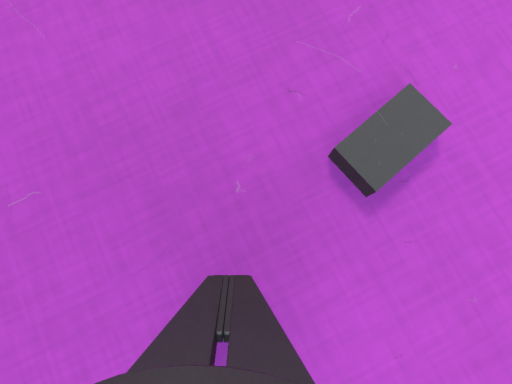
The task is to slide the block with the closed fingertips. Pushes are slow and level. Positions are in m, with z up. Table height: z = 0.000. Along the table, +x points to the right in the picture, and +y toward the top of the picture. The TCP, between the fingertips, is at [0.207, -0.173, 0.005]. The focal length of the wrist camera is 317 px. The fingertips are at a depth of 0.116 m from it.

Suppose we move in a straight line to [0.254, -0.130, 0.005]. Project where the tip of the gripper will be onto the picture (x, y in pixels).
[351, 164]

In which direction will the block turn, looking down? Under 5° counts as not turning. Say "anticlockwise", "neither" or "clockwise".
neither
